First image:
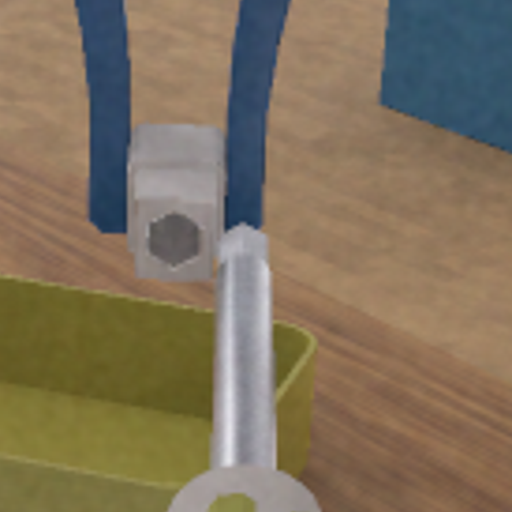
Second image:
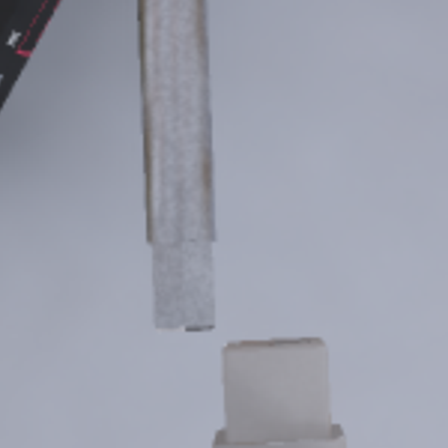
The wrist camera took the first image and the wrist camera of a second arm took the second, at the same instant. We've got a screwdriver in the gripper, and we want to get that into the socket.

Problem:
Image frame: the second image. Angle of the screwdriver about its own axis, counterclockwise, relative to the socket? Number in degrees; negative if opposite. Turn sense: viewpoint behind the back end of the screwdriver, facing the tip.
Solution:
4
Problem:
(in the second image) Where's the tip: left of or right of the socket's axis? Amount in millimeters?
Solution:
left, 10 mm
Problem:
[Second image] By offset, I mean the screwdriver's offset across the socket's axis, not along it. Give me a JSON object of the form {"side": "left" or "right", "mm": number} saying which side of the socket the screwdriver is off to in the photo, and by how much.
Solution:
{"side": "left", "mm": 10}
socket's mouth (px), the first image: [174, 240]
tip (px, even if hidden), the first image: [243, 246]
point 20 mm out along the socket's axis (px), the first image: [171, 305]
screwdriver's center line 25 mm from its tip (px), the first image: [243, 331]
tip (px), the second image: [185, 330]
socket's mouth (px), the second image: [274, 342]
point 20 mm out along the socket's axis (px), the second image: [265, 166]
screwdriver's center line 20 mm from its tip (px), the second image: [178, 154]
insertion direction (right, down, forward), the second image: [0.05, 1.00, 0.03]
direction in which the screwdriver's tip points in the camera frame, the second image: [0.04, 1.00, 0.01]
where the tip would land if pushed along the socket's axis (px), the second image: [185, 347]
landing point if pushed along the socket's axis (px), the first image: [243, 240]
